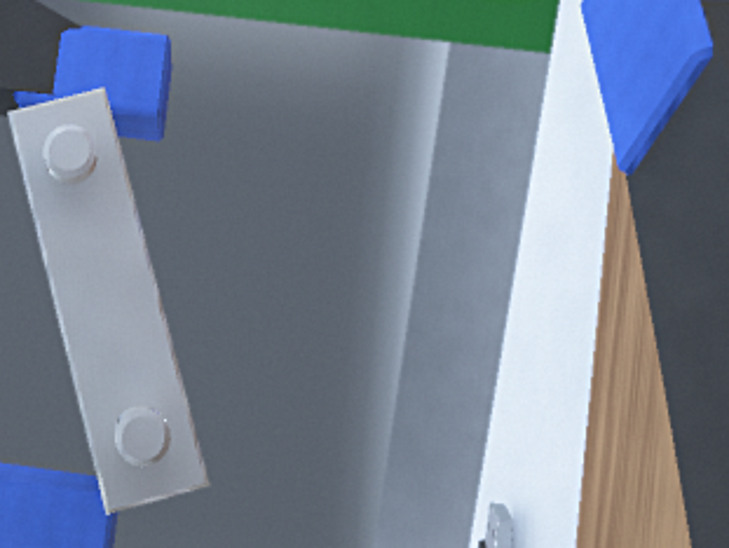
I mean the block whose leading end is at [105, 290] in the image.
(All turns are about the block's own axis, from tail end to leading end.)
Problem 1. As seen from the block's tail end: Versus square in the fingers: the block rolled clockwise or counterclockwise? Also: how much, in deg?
clockwise, 22 degrees
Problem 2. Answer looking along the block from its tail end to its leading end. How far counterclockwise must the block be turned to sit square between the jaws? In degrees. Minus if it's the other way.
22
